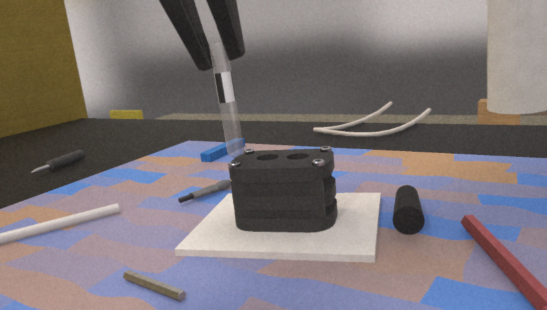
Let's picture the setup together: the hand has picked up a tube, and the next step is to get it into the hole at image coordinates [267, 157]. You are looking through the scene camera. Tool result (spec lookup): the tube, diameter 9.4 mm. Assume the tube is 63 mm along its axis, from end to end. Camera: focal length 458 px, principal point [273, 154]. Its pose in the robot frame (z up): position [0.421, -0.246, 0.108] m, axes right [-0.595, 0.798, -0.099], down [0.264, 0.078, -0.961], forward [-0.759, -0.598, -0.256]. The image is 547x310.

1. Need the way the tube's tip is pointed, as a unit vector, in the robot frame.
[-0.01, 0.05, -1.00]
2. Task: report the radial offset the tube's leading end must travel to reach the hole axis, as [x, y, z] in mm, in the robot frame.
[-14.4, 10.5, 0.0]
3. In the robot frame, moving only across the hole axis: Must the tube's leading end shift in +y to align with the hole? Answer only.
yes
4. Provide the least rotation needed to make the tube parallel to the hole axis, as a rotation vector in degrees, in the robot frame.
[-3, -1, 0]
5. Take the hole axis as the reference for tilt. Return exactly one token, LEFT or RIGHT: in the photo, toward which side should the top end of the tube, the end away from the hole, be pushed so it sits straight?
RIGHT
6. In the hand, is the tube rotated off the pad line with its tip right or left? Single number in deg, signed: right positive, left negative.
-12.1
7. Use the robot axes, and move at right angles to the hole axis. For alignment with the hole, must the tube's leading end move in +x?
no
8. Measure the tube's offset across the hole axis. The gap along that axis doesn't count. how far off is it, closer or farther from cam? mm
closer, 3.9 mm
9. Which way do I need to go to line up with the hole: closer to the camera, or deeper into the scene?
Deeper into the scene.
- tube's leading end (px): [236, 157]
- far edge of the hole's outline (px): [267, 154]
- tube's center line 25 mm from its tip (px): [229, 113]
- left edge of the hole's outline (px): [256, 158]
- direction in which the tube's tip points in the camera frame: [0.14, 0.96, 0.24]
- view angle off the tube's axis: 76.6°
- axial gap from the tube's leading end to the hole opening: 2.9 mm
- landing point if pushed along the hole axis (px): [237, 162]
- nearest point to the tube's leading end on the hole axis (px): [267, 152]
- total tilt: 2.7°
